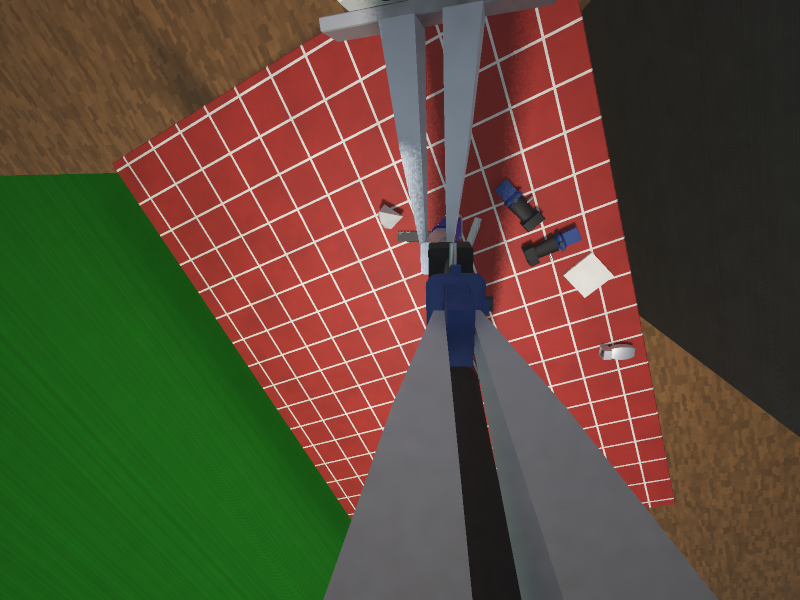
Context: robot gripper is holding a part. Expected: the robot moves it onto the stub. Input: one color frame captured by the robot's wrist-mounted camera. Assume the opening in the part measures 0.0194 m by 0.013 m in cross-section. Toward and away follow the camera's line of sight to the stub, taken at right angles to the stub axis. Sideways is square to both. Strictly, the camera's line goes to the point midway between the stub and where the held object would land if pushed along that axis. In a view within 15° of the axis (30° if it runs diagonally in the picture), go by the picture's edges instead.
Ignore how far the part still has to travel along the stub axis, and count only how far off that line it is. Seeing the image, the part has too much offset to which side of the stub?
The right
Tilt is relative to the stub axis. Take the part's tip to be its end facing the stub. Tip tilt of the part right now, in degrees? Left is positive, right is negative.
+9°
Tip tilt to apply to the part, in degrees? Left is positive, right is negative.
-9°
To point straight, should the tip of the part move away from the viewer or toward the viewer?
toward
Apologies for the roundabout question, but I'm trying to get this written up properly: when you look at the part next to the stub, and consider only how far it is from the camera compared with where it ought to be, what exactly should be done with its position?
Move it farther from the camera
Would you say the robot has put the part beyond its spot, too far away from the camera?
No
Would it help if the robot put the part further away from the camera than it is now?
Yes
